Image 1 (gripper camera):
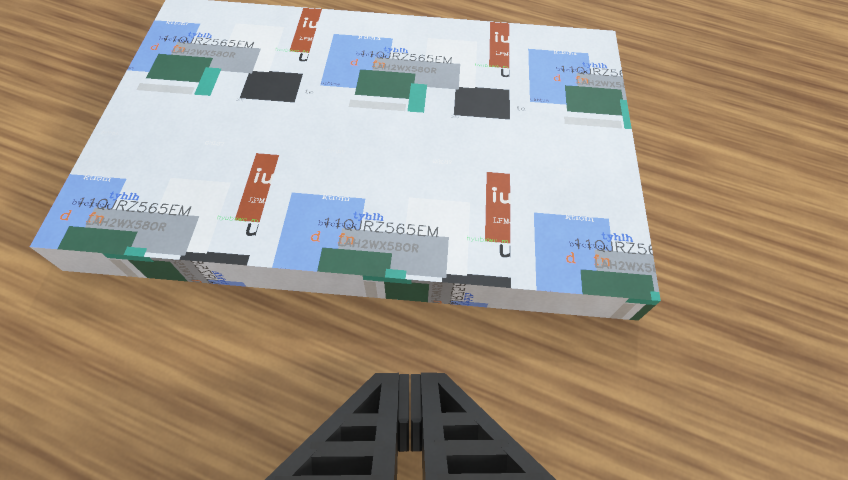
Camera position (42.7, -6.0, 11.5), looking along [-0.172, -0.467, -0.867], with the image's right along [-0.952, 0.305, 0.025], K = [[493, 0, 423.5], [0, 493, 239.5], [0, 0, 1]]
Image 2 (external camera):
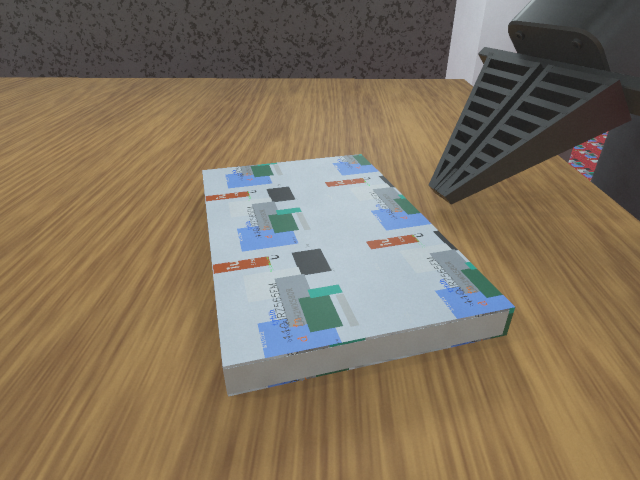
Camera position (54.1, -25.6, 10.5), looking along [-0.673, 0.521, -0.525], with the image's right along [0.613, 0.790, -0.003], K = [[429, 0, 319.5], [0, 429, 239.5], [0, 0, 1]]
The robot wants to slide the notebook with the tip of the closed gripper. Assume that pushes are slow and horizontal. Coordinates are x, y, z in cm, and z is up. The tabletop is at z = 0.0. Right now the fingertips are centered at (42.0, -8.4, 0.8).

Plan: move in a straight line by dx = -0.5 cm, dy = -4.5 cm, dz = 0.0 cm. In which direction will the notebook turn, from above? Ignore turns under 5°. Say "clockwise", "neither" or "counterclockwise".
neither
